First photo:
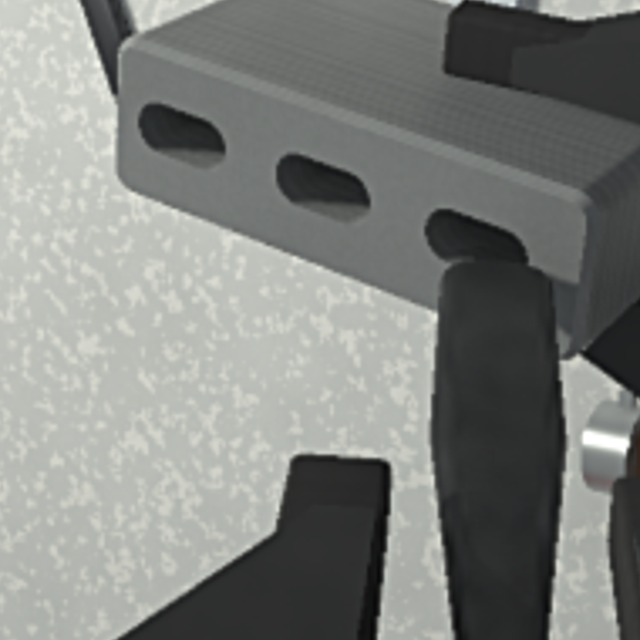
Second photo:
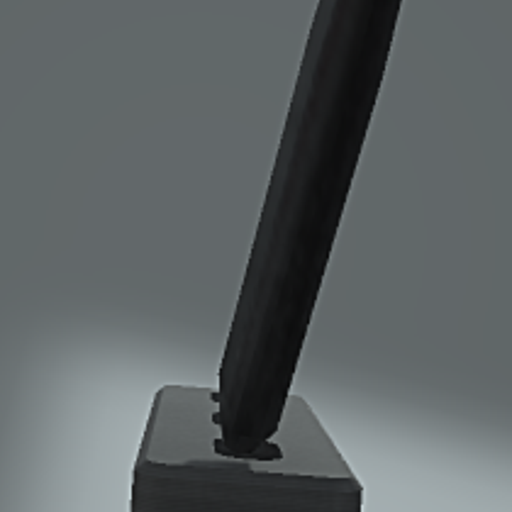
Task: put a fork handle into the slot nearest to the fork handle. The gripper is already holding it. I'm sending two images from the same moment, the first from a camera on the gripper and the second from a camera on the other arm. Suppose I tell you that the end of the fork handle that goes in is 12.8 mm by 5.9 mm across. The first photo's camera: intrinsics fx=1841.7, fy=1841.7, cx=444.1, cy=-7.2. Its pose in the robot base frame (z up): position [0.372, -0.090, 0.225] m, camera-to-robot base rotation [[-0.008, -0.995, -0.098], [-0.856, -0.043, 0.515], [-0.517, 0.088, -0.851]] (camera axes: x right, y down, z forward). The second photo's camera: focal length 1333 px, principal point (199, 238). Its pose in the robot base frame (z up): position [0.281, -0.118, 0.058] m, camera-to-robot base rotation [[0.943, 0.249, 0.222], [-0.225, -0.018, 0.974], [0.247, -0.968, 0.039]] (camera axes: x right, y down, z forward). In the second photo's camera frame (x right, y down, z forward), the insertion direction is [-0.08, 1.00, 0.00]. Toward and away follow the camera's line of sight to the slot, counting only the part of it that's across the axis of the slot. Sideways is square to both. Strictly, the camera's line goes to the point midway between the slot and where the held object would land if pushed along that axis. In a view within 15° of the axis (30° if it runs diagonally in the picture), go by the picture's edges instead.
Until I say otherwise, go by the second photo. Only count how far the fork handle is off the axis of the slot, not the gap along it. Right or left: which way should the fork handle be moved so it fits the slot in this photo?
right
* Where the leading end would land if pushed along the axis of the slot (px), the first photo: (506, 267)
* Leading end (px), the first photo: (496, 275)
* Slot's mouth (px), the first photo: (475, 246)
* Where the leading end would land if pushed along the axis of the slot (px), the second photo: (236, 454)

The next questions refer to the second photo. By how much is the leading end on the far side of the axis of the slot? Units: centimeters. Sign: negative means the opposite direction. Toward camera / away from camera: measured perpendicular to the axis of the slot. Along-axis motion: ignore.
-0.43

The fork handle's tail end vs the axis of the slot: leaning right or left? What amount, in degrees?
Right, 9°

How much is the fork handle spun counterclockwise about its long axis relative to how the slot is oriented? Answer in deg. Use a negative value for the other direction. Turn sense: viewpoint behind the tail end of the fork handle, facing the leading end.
+4

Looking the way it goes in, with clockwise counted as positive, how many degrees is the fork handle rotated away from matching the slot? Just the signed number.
-4
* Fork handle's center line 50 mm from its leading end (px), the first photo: (498, 484)
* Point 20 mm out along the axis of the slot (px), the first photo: (383, 315)
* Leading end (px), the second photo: (238, 429)
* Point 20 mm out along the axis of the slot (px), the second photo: (263, 257)

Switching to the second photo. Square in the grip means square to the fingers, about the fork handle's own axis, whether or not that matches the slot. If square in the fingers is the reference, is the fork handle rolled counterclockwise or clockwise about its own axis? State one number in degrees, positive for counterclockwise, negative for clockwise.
0

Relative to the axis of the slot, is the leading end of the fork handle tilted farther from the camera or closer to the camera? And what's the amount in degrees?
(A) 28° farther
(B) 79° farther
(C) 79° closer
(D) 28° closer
A

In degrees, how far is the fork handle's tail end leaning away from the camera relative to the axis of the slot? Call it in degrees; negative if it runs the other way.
-28
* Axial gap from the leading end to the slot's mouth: 0.25 cm
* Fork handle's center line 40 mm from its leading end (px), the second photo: (341, 66)
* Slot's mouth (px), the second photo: (247, 448)
